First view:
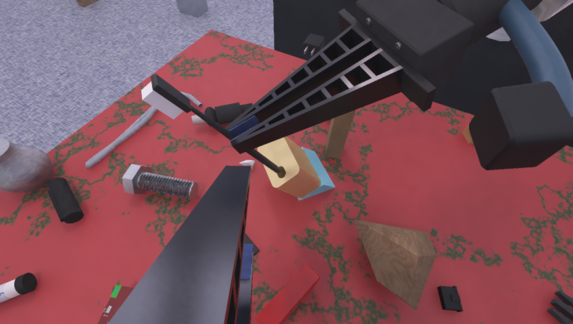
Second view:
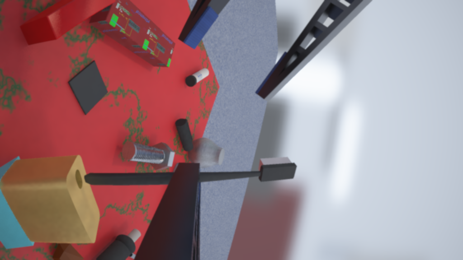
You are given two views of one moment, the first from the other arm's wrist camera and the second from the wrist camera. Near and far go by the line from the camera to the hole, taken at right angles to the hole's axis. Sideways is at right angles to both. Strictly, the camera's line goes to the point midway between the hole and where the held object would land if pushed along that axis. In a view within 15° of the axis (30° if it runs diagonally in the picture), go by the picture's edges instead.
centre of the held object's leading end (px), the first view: [278, 170]
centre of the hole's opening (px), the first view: [281, 172]
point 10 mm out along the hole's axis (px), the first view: [275, 169]
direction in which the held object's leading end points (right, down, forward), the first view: [0.46, 0.38, 0.80]
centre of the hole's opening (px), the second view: [78, 179]
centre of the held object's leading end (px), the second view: [85, 178]
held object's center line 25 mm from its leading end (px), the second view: [121, 179]
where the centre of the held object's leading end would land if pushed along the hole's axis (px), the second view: [78, 179]
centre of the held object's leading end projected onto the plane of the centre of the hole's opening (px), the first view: [281, 172]
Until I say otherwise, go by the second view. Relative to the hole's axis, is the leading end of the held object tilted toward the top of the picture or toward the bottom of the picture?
up
